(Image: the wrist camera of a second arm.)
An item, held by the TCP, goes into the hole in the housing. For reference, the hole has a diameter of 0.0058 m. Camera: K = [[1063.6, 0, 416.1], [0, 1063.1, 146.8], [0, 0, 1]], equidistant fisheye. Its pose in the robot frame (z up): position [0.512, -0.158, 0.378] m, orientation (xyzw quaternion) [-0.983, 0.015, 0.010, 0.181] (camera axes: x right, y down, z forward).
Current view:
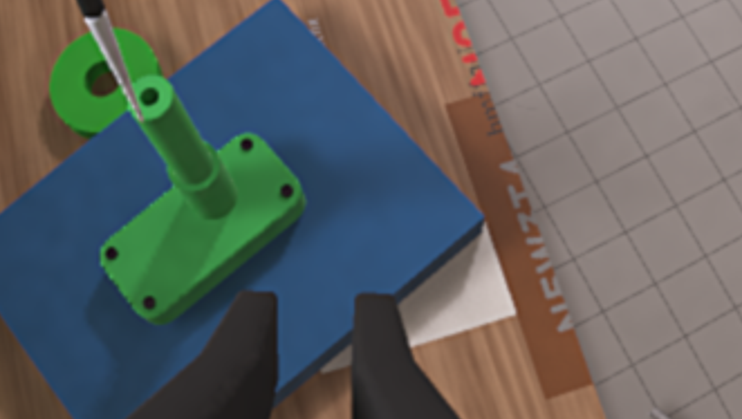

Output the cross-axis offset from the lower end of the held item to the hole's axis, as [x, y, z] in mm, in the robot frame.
[0.6, 8.2, 0.0]
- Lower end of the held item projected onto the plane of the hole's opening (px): [145, 124]
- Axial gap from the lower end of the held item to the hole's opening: 3.1 mm
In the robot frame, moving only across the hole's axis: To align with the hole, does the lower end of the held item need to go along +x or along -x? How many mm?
0.6 mm +x
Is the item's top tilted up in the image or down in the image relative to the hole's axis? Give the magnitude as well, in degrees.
4 deg up
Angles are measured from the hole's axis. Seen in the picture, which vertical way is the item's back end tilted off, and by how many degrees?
Up, 4°
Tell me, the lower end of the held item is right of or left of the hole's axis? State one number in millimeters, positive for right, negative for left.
-0.4
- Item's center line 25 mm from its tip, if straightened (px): [115, 81]
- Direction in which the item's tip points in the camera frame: [-0.02, 0.43, 0.90]
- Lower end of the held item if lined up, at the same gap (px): [146, 92]
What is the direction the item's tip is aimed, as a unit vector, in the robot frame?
[-0.05, -0.08, -1.00]
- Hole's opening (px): [149, 96]
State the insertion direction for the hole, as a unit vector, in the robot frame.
[0.00, 0.00, -1.00]
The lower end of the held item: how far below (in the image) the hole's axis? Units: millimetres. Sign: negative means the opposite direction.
8.2
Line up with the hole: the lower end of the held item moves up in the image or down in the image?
Up
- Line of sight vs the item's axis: 30 deg
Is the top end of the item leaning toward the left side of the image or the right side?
Right side
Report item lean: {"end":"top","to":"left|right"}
{"end":"top","to":"right"}
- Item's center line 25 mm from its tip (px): [121, 74]
